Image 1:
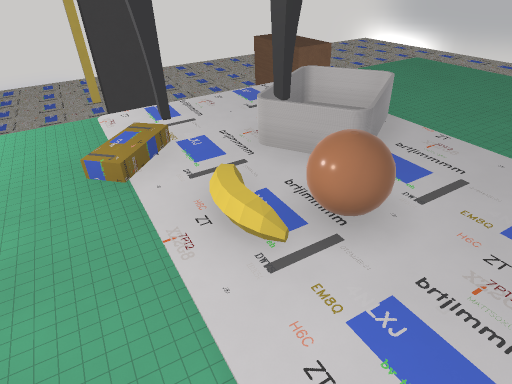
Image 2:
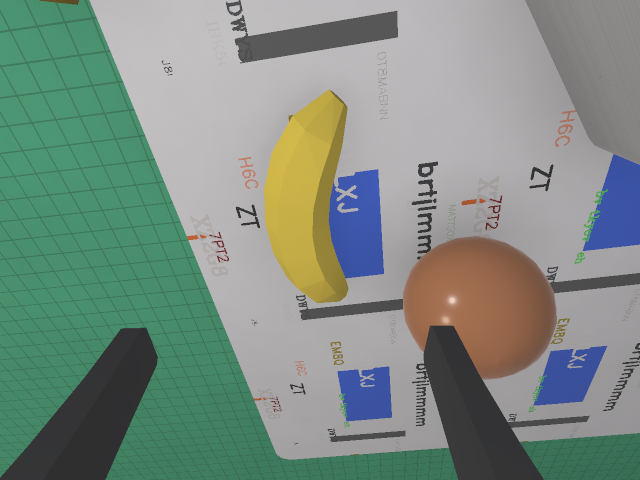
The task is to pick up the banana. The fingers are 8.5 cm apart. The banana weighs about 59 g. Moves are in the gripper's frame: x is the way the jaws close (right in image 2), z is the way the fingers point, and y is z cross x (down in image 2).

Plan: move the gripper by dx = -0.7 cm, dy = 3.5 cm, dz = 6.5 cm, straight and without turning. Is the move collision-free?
Yes.

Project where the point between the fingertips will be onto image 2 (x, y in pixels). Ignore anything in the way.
(288, 291)
